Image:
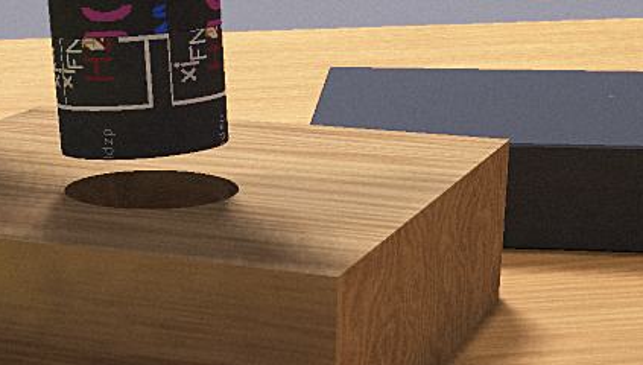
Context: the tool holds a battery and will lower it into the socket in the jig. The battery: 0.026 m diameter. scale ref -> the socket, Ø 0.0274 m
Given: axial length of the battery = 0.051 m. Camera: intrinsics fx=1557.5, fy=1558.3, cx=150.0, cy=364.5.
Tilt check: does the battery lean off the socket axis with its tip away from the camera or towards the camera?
Towards
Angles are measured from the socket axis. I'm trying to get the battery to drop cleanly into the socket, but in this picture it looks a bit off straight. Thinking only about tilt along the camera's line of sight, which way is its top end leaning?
Away from the camera
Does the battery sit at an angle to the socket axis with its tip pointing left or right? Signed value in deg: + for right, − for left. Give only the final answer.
4
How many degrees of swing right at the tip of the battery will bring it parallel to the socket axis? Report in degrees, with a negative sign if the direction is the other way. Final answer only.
-4
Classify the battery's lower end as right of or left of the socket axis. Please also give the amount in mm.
Left, 0.9 mm
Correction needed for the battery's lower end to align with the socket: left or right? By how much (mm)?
Right, 0.9 mm
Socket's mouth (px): [151, 188]
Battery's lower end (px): [145, 147]
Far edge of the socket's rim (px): [151, 170]
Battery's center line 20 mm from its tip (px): [135, 16]
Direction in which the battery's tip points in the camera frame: [0.07, 0.96, 0.27]
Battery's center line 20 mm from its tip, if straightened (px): [143, 16]
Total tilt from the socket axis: 5°
